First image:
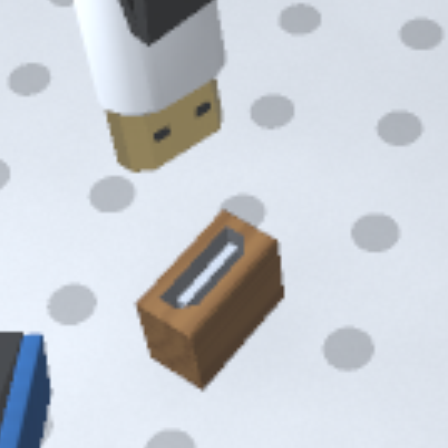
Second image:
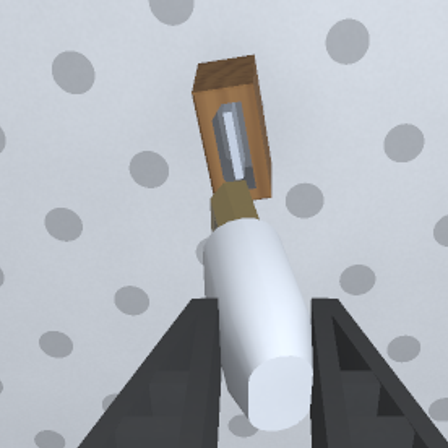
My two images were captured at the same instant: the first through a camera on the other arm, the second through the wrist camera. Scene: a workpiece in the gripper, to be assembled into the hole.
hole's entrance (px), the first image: [207, 269]
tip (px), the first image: [176, 143]
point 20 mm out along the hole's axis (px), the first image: [189, 179]
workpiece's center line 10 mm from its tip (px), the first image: [161, 73]
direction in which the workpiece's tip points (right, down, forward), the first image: [0.11, 0.74, 0.66]
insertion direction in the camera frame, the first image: [0.06, 0.56, 0.83]
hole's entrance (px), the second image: [233, 148]
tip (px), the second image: [228, 227]
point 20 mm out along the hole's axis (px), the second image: [228, 206]
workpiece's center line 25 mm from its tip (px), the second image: [269, 362]
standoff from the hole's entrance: 27 mm
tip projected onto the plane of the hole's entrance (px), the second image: [234, 144]
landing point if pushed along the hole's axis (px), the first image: [202, 272]
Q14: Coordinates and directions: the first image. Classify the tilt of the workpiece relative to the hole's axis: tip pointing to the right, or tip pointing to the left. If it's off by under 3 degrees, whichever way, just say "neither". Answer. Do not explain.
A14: neither
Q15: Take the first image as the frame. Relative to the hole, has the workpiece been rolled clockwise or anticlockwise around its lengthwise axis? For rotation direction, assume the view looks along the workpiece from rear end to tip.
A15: clockwise
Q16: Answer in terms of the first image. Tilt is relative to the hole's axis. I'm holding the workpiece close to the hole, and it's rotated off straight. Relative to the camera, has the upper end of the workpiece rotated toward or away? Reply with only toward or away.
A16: away
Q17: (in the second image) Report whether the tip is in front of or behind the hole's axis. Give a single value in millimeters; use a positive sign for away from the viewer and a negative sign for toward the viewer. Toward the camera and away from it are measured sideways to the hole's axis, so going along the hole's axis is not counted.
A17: -1
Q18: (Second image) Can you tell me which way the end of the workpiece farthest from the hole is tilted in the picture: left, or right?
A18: Right
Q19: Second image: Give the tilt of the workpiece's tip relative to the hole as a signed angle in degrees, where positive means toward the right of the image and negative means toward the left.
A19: -13.1°
